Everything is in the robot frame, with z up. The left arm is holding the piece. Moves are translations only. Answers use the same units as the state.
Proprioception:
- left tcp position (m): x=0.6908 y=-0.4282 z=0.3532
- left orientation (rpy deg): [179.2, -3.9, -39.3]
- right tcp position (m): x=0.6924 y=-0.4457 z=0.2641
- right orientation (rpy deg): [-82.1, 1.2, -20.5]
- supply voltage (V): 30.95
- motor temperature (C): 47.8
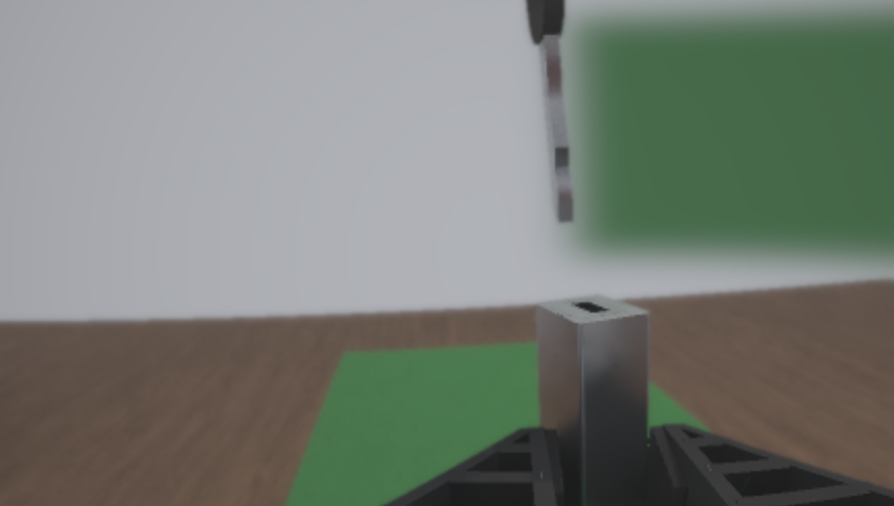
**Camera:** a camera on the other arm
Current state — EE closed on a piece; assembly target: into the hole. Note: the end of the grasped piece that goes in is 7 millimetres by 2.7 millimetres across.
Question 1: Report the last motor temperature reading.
47.8 C
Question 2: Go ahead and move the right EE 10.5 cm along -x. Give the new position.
x=0.5874 y=-0.4457 z=0.2641
